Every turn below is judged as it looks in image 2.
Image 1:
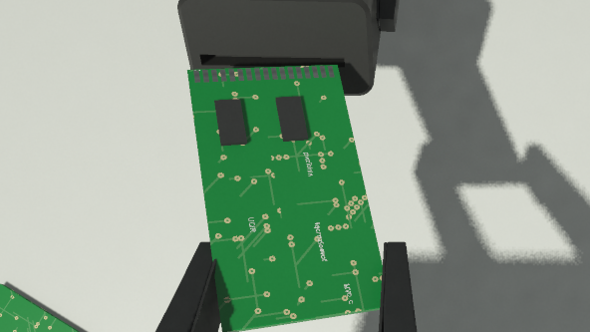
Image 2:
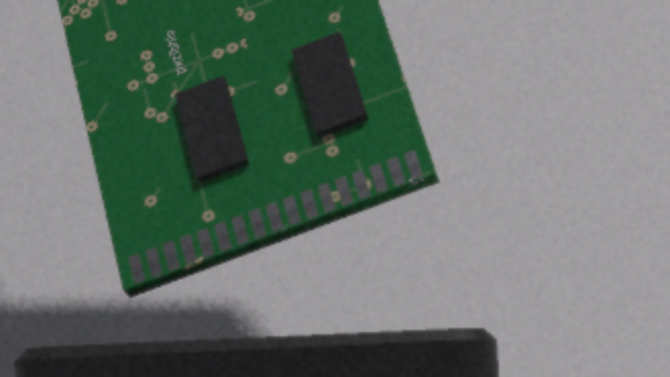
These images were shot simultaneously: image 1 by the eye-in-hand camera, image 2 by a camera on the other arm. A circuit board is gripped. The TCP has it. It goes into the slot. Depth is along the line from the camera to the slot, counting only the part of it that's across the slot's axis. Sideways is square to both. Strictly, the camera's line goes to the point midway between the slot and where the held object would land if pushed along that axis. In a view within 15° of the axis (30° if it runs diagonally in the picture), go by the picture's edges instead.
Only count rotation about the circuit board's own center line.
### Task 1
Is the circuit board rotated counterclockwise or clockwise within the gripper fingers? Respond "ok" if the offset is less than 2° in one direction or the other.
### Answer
Counterclockwise

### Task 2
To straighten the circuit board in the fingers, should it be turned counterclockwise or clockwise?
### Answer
Clockwise
